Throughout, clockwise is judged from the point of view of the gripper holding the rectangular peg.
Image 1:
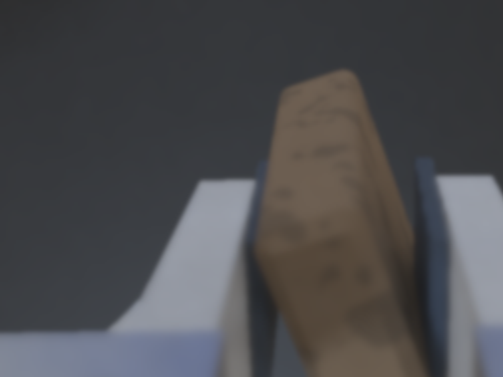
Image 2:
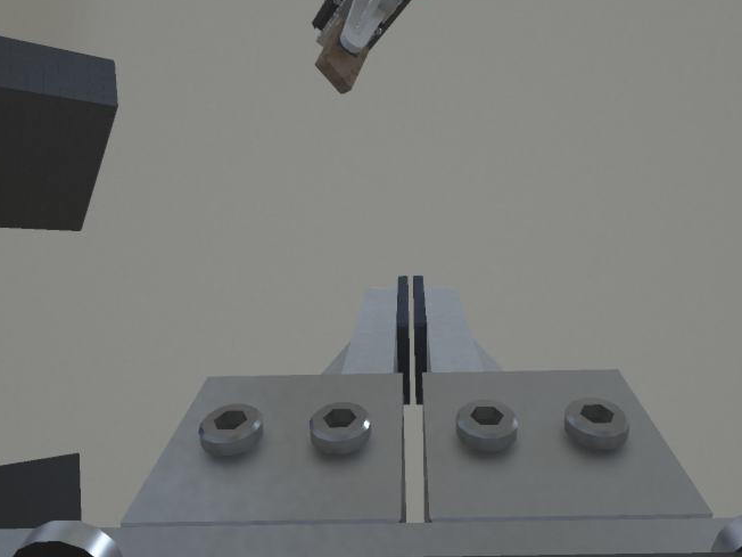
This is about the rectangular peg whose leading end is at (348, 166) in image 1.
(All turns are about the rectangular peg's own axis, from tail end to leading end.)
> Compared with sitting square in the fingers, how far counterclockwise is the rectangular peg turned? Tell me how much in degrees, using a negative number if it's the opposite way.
+18
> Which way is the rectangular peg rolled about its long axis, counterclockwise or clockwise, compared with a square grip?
counterclockwise
